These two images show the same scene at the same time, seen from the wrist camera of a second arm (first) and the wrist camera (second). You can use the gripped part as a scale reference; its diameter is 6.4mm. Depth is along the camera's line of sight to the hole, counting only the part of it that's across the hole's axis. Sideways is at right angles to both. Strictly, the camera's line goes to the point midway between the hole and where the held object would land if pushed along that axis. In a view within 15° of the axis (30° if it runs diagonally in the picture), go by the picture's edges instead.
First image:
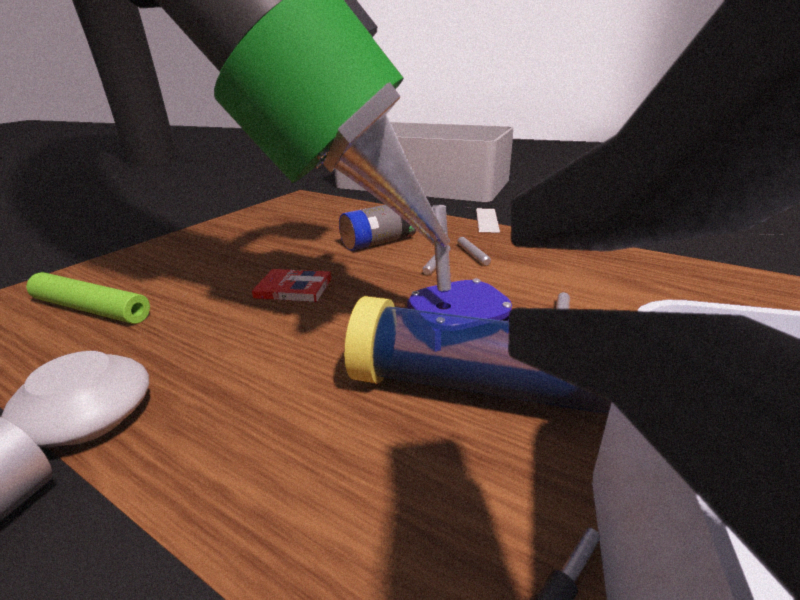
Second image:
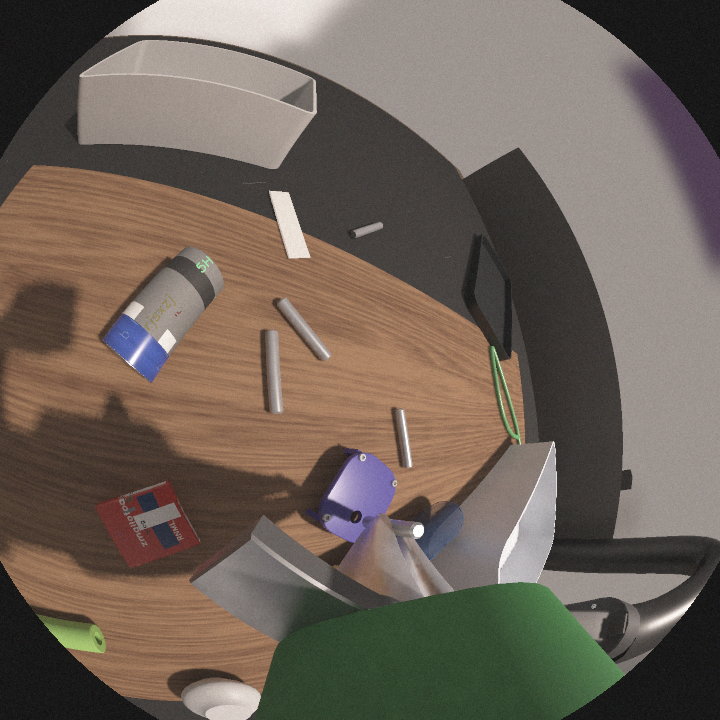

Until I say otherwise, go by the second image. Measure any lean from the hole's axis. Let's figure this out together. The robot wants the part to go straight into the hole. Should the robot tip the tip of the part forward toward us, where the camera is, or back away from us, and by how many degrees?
Forward toward us, 17 degrees.
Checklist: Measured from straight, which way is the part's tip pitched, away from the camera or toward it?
The tip is pitched 17° away from the camera.
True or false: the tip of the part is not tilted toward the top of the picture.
True
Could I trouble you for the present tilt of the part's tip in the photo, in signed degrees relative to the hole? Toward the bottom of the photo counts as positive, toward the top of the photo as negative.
+4°
